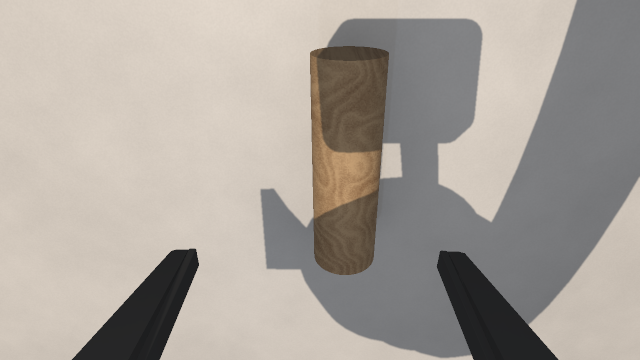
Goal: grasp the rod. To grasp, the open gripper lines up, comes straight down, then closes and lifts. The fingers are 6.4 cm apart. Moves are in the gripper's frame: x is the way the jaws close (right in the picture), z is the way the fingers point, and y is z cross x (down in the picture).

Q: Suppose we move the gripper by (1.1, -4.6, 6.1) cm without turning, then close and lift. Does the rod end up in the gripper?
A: No.
